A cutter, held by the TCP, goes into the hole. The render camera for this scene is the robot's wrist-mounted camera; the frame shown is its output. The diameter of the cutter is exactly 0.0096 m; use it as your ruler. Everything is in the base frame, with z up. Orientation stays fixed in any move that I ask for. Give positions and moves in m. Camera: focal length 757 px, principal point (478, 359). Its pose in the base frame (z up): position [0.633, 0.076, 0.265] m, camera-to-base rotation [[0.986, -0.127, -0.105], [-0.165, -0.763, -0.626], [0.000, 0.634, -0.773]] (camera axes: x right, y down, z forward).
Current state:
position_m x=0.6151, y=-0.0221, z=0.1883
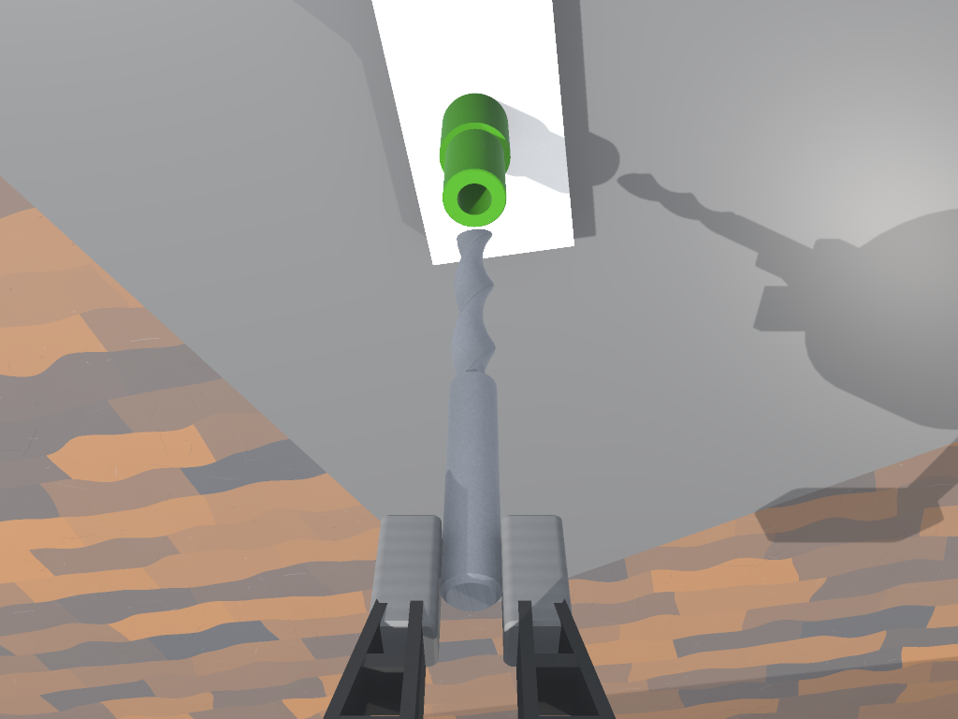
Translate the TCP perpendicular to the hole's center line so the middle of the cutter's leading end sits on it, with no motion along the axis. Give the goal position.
x=0.6150, y=-0.0221, z=0.1883
